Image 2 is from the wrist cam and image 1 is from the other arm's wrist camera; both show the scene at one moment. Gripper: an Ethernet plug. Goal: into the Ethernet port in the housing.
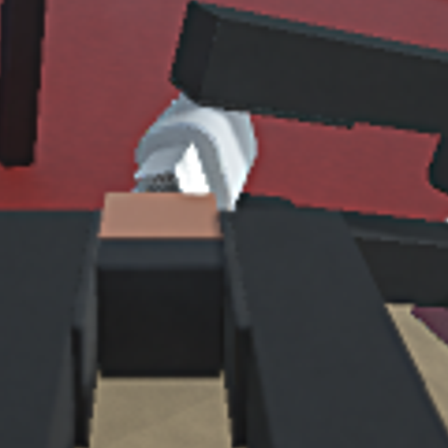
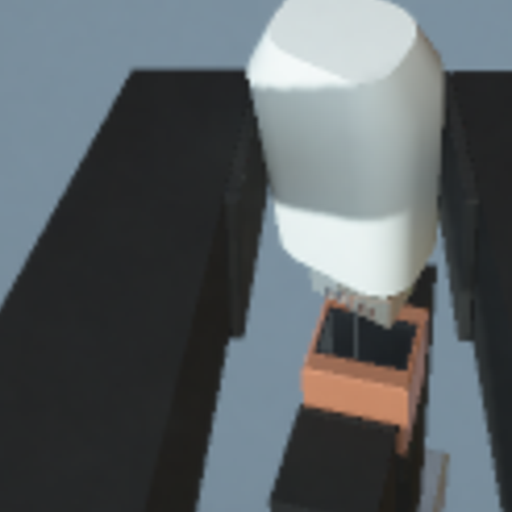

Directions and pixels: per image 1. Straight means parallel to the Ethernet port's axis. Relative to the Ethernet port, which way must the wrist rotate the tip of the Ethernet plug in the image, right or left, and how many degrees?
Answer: Right, 12.2 degrees
